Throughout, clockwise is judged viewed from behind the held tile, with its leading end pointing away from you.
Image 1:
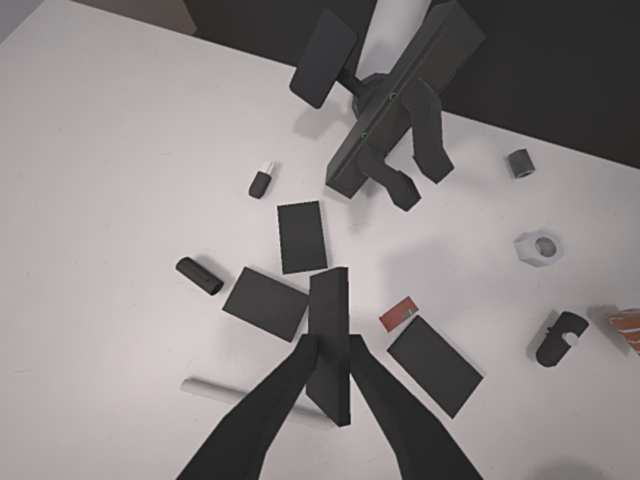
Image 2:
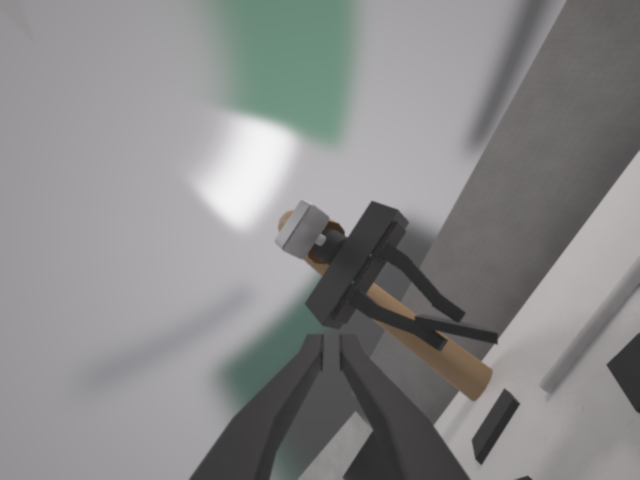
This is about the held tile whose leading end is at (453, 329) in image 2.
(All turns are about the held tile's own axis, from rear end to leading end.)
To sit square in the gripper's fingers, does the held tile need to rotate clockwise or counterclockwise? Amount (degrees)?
25.6 deg counterclockwise
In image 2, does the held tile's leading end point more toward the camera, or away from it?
toward
